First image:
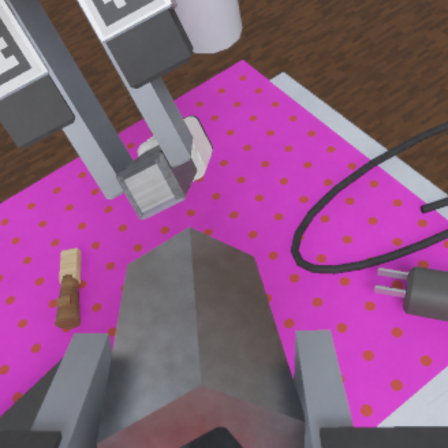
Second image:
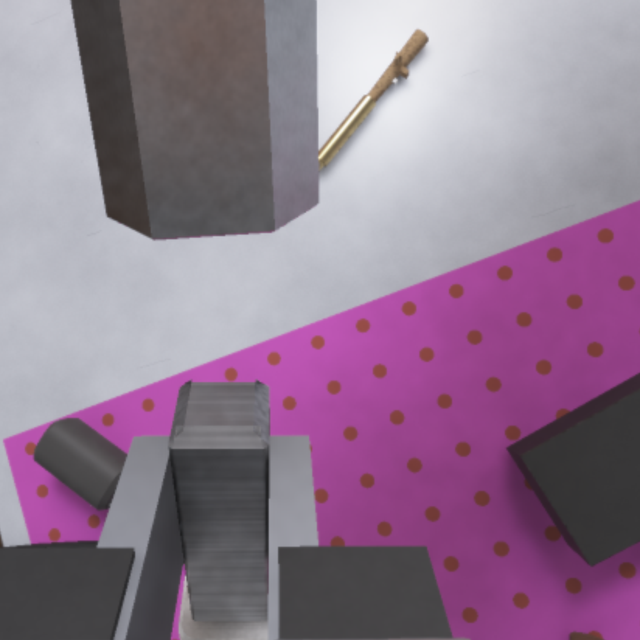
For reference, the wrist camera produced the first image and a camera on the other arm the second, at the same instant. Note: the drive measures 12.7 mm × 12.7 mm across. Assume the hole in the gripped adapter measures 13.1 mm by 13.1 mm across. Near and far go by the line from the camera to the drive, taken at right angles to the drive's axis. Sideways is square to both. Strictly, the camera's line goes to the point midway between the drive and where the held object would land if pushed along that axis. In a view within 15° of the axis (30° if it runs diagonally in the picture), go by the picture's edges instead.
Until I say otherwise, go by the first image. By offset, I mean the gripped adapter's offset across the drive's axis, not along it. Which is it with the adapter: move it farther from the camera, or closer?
Move it closer to the camera, 12.7 mm.
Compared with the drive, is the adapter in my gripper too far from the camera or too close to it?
It's too far from the camera.
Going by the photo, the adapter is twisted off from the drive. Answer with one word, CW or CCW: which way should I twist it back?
CW
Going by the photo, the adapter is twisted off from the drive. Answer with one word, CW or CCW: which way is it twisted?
CCW
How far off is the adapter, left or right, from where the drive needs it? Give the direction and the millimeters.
18.2 mm right
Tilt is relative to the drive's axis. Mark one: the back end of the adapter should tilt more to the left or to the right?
left
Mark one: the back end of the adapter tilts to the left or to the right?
right
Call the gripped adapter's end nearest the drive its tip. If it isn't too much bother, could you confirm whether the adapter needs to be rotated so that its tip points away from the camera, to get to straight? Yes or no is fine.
Yes
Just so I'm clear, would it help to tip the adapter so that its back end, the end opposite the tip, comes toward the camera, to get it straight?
Yes
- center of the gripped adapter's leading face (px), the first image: (193, 291)
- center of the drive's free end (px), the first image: (149, 188)
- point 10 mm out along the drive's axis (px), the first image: (142, 197)
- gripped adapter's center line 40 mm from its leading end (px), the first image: (202, 424)
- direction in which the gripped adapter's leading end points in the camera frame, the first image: [-0.12, -0.42, 0.90]
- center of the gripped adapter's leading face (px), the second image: (214, 211)
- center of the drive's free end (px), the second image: (221, 403)
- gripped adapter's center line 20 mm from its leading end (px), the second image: (200, 59)
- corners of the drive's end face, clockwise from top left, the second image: (185, 378), (261, 378), (260, 430), (175, 430)
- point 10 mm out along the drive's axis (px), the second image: (217, 340)
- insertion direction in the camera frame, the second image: [-0.01, 0.82, 0.57]
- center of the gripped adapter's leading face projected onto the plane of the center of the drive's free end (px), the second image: (220, 312)
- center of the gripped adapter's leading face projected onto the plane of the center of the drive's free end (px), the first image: (199, 264)
